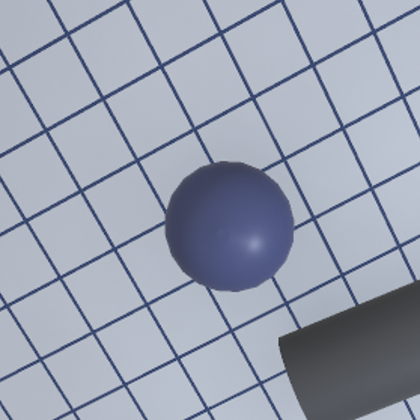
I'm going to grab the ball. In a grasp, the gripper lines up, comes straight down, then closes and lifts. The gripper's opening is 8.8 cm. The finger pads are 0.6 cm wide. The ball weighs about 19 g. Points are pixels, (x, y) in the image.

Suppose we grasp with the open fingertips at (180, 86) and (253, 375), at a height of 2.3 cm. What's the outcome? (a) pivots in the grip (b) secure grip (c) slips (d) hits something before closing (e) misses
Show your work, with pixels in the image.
Way in: clear.
The fingers overlap it by 1.6 cm from their tips.
Width at the pads: 3.7 cm
Once gripped, the pads press on it about 10° from head-on.
Weight: about 19 g
Center of mass: (229, 227), 0.4 cm horizontally from the middle of where it's gripped
The pads can hold that.
Answer: b
